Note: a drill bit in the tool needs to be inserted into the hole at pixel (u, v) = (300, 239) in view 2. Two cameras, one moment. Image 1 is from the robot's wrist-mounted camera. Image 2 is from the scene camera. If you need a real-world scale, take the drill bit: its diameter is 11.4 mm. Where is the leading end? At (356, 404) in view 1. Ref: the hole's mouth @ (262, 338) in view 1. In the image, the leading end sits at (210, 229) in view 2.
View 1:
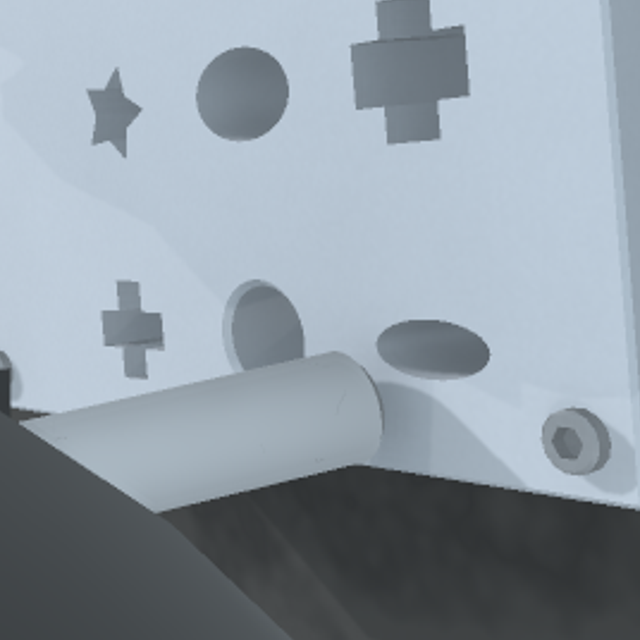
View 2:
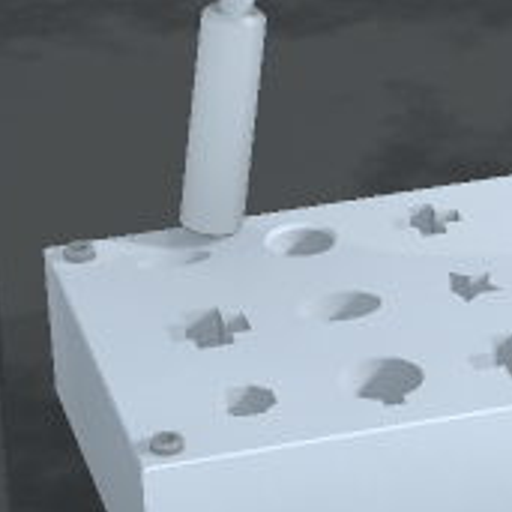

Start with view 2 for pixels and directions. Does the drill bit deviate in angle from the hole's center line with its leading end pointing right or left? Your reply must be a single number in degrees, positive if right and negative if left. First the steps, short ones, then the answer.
Leading end at (210, 229)
30 mm back along its center line: (228, 70)
If it were straight, that would be at (200, 77)
The difference has a component of 27.3 px right
At about 5.66 px/mm, that's 27.3 / 5.66 = 4.8 mm
Its back end leans asin(4.8 / 30) = 9° that way, so its leading end points left
Answer: -9

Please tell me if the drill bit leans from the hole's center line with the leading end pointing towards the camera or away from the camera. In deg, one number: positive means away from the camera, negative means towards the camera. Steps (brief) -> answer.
If it were straight, the drill bit would be seen about 63° from end-on
It's seen about 70° from end-on
Its back end leans 70 - 63 = 7° away from the camera, so its leading end points towards the camera
Answer: -7

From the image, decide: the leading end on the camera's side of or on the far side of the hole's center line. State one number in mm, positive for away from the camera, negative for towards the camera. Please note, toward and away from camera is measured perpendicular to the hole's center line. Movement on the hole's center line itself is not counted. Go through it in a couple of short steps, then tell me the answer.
View 2: leading end at (210, 229), hole at (300, 239)
View 1: leading end at (356, 404), hole at (262, 338)
Let g be the gap along the axis, d the offset away from view 2's camera, and s the offset to the right in view 2
s ≈ -16.1 mm
In view 2 it looks 2.7 mm out along the axis: 0.89 g + 0.45 d + 0.01 s = 2.7
In view 1 it looks 8.0 mm across the axis (down is positive): 0.93 d - 0.36 s = 8.0
Solving: g = 2.0 mm, d = 2.4 mm
Answer: +2.4
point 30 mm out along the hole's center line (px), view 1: (32, 376)
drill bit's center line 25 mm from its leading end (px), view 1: (130, 457)
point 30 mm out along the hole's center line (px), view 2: (292, 87)
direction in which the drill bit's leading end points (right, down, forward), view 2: [-0.11, 0.93, 0.36]
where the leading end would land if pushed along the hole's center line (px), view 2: (211, 238)
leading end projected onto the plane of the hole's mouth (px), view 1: (370, 401)

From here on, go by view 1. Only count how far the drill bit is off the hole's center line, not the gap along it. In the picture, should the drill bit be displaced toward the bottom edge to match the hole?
No
